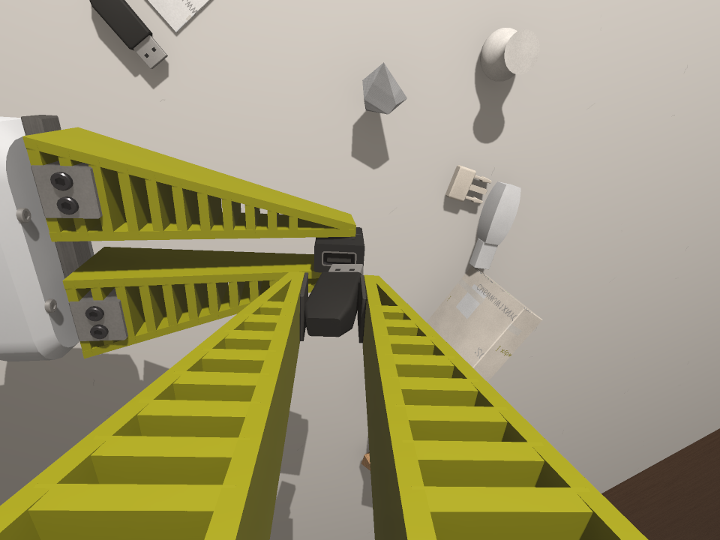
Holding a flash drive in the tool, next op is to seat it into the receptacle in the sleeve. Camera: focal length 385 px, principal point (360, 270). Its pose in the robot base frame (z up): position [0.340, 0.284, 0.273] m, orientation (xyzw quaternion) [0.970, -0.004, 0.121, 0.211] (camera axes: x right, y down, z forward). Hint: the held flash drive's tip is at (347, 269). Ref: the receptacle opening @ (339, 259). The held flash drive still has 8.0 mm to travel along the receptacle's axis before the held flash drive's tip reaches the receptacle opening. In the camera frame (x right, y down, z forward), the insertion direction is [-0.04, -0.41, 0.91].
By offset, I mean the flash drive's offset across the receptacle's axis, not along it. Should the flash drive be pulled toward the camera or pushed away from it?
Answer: pulled
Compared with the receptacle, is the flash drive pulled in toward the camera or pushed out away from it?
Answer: Pushed out
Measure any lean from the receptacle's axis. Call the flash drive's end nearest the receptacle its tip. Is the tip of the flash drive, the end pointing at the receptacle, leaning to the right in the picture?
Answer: Yes
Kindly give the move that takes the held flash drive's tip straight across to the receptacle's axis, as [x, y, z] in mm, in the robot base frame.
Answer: [-3.3, 0.8, -0.7]
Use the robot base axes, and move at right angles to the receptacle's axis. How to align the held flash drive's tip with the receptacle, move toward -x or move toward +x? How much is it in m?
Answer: -x, 0.0033 m
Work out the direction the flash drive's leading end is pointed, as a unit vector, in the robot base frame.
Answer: [0.37, 0.00, -0.93]
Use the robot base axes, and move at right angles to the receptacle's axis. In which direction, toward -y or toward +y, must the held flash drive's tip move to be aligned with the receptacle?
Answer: +y
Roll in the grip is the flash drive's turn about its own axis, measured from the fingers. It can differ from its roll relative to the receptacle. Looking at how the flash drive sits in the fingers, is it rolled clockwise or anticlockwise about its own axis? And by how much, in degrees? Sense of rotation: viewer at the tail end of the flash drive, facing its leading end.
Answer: Anticlockwise, 7°
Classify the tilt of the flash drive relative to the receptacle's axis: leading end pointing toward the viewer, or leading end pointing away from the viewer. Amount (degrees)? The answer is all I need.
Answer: Away, 1°
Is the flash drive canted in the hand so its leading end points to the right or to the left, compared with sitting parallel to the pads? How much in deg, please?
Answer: Right, 10°
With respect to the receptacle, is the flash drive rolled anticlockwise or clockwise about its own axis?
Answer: Anticlockwise
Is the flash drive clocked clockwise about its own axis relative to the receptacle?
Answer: No
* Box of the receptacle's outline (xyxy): [323, 252, 355, 265]
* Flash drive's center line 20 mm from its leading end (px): (338, 293)
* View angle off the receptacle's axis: 23°
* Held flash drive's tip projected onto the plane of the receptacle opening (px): (347, 261)
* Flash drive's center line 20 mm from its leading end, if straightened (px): (348, 293)
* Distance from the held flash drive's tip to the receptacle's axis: 0.0035 m
